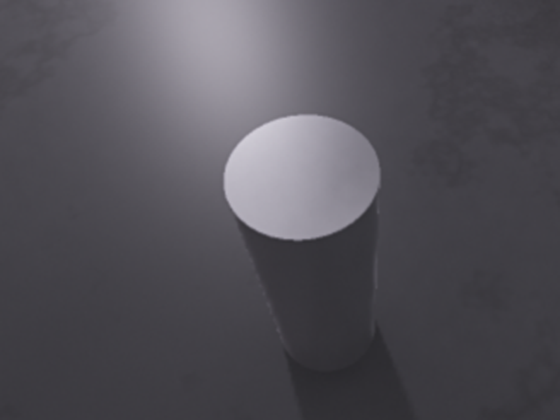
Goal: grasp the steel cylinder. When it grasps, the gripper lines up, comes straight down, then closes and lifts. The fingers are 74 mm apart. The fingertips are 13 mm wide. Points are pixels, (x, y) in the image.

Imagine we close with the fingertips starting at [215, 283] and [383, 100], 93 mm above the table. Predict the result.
It's held firmly, and lifts cleanly.
